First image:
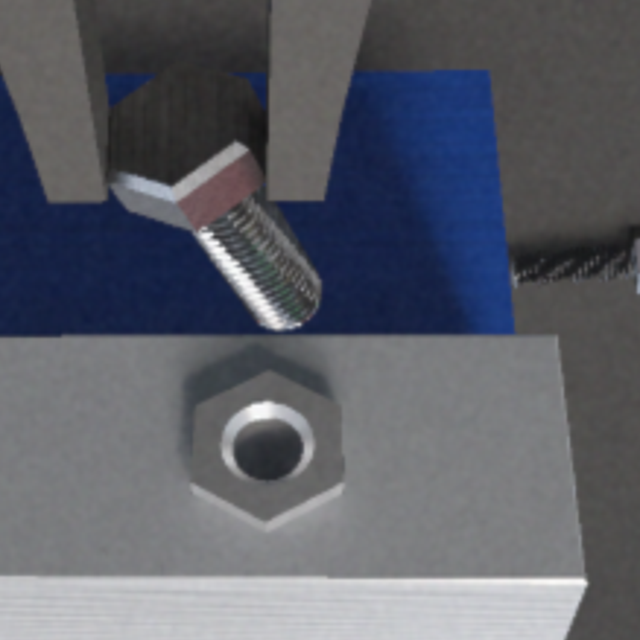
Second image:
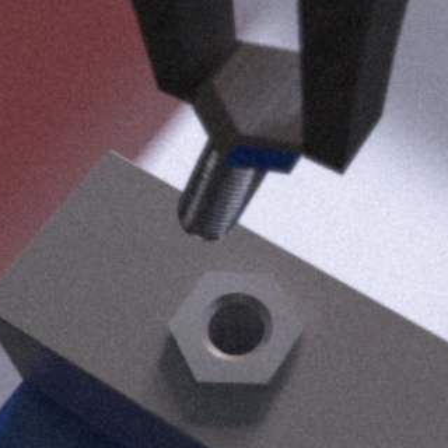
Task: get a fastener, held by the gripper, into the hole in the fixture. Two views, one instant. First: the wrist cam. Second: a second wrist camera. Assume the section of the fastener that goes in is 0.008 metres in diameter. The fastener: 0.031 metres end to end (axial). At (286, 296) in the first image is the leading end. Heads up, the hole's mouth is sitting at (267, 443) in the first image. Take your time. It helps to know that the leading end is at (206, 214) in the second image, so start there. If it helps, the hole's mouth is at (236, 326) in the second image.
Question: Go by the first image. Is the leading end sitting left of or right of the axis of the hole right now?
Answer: right
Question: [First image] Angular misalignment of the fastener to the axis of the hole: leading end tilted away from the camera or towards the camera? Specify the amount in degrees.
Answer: away, 5°
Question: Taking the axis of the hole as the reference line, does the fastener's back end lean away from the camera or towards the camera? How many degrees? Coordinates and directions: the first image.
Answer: towards, 5°
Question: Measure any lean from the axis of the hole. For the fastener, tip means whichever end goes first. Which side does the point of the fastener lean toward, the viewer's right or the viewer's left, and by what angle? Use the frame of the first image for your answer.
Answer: The viewer's right, 16°
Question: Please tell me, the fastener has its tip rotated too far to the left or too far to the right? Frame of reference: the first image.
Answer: Too far to the right.
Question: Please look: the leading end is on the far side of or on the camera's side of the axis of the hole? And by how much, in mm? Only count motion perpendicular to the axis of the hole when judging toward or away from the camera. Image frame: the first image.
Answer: 0 mm
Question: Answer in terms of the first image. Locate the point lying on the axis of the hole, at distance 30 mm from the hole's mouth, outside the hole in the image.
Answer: (255, 305)
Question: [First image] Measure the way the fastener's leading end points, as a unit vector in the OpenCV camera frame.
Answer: [0.31, 0.46, 0.83]
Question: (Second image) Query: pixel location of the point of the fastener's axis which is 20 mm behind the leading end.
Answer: (245, 141)
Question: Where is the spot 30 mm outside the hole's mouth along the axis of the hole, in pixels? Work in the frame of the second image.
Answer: (226, 235)
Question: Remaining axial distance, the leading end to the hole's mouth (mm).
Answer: 32 mm
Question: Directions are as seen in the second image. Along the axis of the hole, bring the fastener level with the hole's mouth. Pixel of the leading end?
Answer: (219, 314)
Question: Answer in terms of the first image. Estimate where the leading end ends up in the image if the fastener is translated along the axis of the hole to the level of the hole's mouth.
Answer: (293, 445)
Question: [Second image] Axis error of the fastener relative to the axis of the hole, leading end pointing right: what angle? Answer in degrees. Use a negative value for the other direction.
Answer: -16
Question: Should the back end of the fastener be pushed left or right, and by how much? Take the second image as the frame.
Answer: Left, 16°
